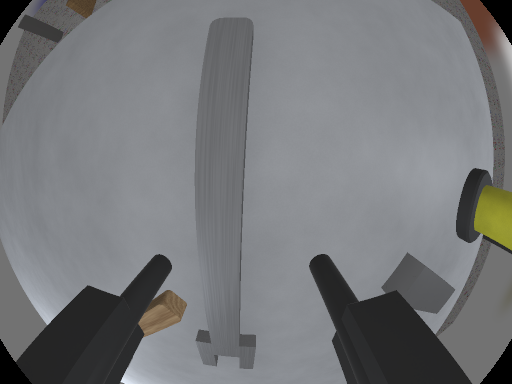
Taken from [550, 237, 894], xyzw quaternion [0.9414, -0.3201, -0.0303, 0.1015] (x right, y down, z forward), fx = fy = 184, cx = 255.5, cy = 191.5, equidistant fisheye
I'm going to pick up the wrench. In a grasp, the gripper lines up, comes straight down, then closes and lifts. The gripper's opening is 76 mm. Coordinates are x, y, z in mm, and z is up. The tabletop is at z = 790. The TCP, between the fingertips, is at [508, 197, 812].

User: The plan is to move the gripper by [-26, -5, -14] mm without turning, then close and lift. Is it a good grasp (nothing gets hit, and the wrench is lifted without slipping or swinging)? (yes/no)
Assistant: yes

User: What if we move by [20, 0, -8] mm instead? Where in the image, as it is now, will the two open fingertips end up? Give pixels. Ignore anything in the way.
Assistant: [200, 239] and [333, 235]

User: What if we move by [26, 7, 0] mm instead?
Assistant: [193, 230] and [341, 225]

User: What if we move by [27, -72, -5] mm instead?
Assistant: [282, 309] and [376, 291]

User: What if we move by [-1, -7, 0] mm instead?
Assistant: [179, 272] and [312, 271]

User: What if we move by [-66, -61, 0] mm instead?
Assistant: [182, 341] and [272, 347]

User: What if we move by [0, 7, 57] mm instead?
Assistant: [106, 329] and [341, 349]
